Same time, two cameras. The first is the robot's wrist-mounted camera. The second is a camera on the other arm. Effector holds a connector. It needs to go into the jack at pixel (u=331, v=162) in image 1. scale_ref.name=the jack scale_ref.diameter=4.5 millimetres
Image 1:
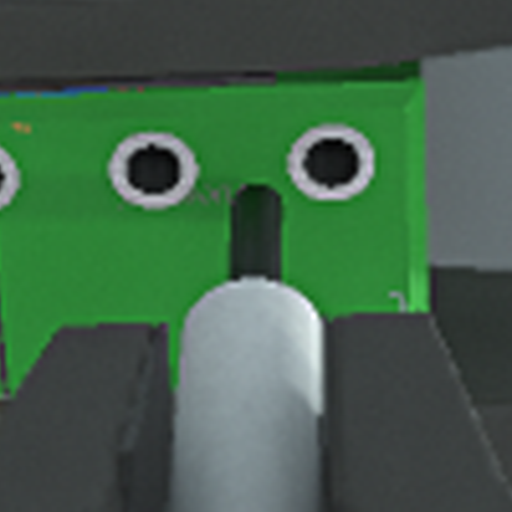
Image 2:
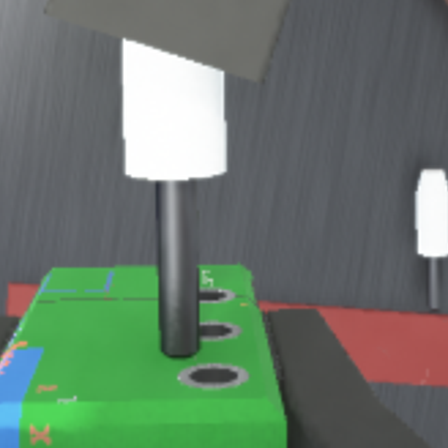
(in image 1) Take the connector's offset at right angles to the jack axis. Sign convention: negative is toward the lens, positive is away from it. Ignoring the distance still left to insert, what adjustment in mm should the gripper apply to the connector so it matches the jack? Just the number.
-3.3
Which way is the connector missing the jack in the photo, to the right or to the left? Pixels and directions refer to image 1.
It's missing it to the left.
